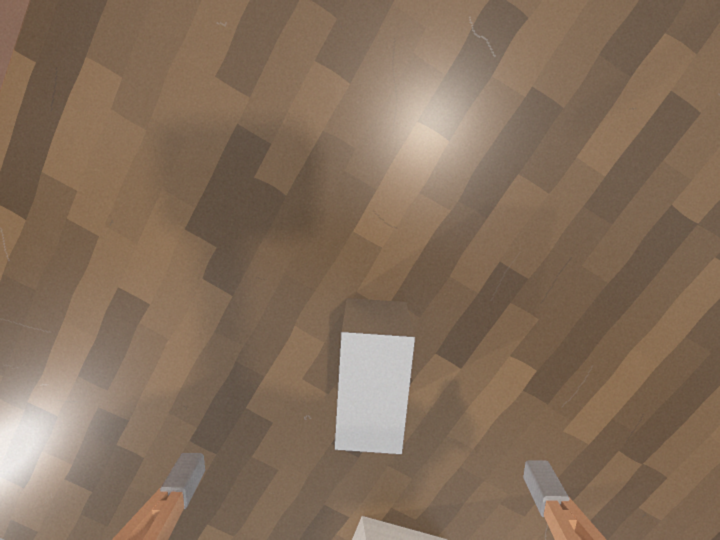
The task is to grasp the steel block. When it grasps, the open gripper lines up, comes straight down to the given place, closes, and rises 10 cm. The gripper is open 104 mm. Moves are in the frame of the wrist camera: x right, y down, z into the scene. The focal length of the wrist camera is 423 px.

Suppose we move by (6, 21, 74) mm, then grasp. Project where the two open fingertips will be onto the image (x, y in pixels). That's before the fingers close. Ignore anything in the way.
(270, 437) and (477, 441)

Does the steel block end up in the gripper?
No.
